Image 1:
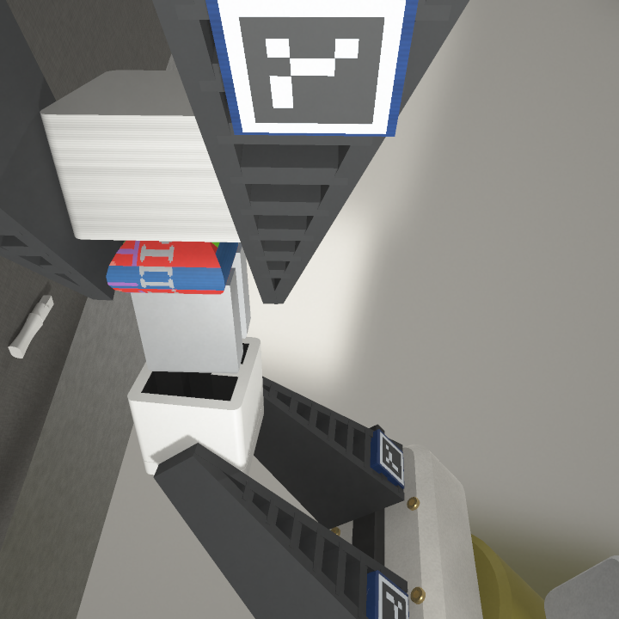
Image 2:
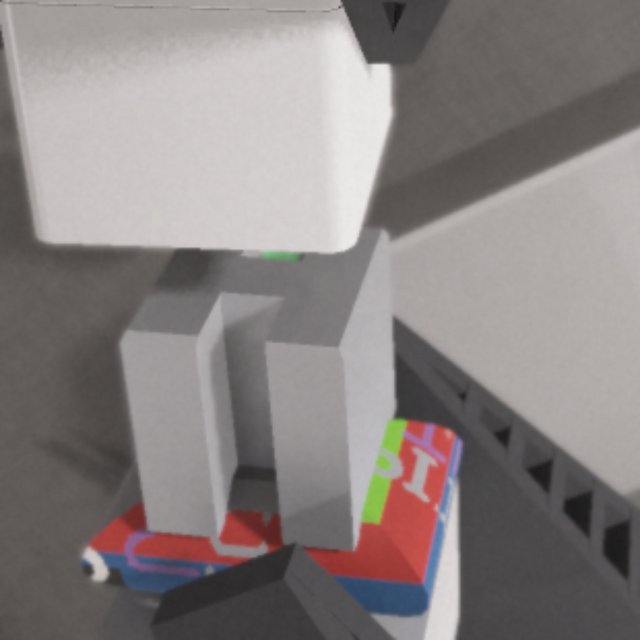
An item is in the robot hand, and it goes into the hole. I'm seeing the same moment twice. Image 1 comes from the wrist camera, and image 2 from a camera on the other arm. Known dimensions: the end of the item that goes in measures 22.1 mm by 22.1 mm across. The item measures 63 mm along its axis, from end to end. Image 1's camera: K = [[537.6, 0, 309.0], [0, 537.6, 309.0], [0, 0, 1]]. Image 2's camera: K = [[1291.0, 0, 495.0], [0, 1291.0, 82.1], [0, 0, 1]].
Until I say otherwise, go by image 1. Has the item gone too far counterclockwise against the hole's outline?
Yes
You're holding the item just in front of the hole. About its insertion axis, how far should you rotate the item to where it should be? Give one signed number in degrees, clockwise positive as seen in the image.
+4°
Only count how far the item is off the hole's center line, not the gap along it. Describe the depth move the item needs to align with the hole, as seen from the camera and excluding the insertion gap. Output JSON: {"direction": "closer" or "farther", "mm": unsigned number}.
{"direction": "farther", "mm": 4.4}
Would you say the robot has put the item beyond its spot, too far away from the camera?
No
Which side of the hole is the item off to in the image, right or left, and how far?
Right, 2.0 mm
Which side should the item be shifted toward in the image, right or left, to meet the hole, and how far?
Left, 2.0 mm
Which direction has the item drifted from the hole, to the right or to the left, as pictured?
It has drifted to the right.
